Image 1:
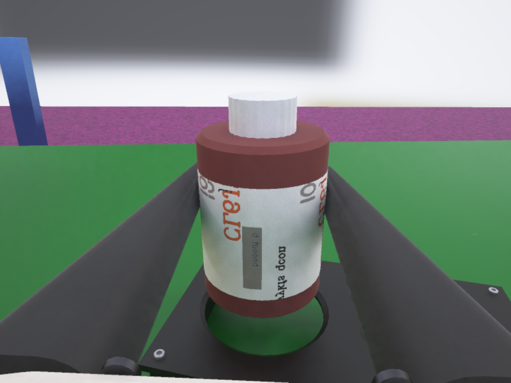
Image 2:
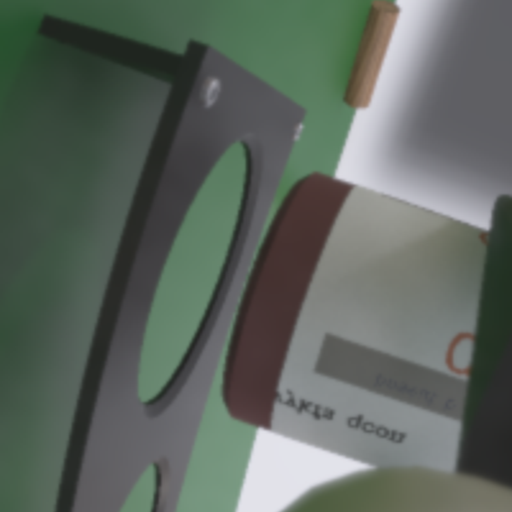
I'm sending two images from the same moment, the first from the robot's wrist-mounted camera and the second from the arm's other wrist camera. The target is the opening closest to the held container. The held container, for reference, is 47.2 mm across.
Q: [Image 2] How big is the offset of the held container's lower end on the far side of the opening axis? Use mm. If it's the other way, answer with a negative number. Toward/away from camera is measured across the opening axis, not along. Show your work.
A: Image 2: leading end at (265, 291), opening at (204, 276)
Image 1: leading end at (261, 282), opening at (264, 305)
Let g be the gap along the axis, d the offset away from image 2's camera, and s the offset downward in image 2
s ≈ -1.4 mm
In image 2 it looks 11.5 mm out along the axis: 0.97 g + 0.22 d = 11.5
In image 1 it looks 9.3 mm out along the axis: 0.77 g + 0.59 d - 0.24 s = 9.3
Solving: g = 11.9 mm, d = -0.4 mm
Answer: -0.4

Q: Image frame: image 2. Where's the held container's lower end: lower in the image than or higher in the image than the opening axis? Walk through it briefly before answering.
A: Leading end at (265, 291), opening at (204, 276)
Gap along the axis ≈ 11.8 mm
Pushed straight in, it lands at (206, 269)
Its miss has a component of 7.6 px up in the image
Scale that way ≈ 5.47 px/mm
Offset = 7.6 / 5.47 = 1.4 mm
Answer: Higher

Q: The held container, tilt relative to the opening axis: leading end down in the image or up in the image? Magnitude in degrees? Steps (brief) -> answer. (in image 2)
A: Leading end at (265, 291)
30 mm back along its center line: (421, 345)
If it were straight, that would be at (419, 349)
The difference has a component of 4.5 px up in the image
At about 5.5 px/mm, that's 4.5 / 5.5 = 0.8 mm
Its rear end leans asin(0.8 / 30) = 2° that way, so its leading end points down in the image
Answer: Down, 2°

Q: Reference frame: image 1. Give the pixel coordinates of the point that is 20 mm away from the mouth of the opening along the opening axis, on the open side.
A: (265, 266)

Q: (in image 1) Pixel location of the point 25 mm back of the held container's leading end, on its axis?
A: (262, 230)

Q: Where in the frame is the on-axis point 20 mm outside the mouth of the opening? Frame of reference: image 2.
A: (304, 314)

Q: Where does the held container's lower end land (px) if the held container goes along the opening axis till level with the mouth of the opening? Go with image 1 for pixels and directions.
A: (261, 305)
